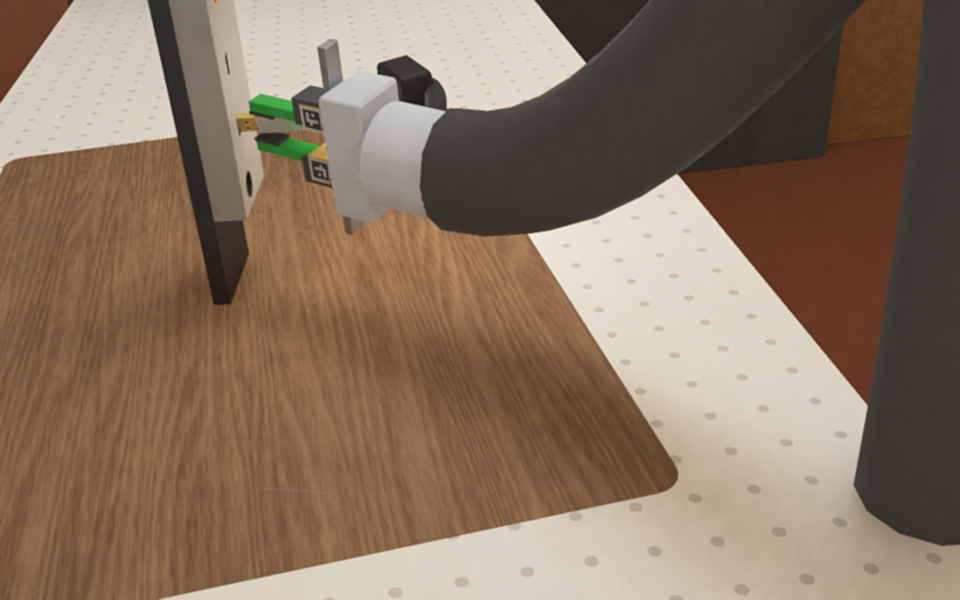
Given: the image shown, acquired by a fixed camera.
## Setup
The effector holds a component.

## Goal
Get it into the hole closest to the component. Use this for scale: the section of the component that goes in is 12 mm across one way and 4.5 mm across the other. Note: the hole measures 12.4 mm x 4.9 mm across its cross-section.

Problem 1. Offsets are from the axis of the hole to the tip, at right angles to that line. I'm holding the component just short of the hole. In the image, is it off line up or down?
up
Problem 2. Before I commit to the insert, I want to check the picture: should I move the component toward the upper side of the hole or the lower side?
Move it toward the lower side in the picture.
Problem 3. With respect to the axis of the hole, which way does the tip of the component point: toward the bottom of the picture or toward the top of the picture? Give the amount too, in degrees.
0°
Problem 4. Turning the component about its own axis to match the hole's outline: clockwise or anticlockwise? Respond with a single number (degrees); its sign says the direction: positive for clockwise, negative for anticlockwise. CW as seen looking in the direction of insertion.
25
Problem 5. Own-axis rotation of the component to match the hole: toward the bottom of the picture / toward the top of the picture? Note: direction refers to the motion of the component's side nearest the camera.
Up
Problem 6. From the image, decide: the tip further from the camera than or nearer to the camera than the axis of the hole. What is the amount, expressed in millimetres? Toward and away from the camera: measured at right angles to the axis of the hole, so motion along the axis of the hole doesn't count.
Unclear from this view: somewhere between 6 mm nearer and 6 mm further. A closer look or another angle would help.
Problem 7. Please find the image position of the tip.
(238, 122)
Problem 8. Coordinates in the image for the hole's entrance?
(238, 126)
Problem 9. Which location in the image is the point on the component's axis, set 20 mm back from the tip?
(270, 120)
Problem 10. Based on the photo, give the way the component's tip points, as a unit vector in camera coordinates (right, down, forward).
[-1.00, 0.06, -0.01]
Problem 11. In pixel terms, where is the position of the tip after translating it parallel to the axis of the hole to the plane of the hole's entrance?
(237, 122)
